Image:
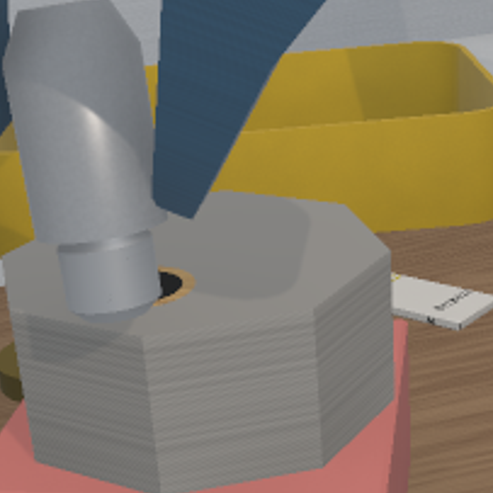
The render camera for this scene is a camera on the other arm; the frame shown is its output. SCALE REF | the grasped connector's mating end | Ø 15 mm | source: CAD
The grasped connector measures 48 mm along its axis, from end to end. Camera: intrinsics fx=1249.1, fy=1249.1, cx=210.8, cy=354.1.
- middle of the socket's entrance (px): (140, 287)
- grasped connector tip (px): (116, 313)
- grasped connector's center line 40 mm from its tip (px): (72, 56)
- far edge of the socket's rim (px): (137, 271)
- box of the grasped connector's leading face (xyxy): [84, 303, 149, 323]
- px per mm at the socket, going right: 5.6
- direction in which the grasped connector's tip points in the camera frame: [0.14, 0.94, 0.30]
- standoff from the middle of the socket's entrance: 6.5 mm
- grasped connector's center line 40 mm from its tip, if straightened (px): (83, 59)
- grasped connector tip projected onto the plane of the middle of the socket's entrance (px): (121, 350)
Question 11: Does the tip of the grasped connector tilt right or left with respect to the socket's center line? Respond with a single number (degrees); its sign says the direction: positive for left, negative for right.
-2
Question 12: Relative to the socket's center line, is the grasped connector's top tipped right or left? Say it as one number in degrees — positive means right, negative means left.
-2
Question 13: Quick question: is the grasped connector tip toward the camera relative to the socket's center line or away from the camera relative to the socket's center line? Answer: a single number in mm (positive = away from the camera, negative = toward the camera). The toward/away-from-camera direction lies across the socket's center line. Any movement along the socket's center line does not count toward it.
-26.3
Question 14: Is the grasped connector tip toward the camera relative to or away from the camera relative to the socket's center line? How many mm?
toward, 26.3 mm
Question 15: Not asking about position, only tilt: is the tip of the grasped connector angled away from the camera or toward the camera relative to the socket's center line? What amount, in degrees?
toward, 8°
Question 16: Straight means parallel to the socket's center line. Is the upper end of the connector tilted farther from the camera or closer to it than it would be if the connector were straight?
farther
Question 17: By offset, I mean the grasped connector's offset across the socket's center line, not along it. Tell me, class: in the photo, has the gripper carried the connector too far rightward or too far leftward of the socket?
It has carried it too far leftward.
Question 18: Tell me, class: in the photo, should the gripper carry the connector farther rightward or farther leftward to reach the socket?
It should carry it farther rightward.
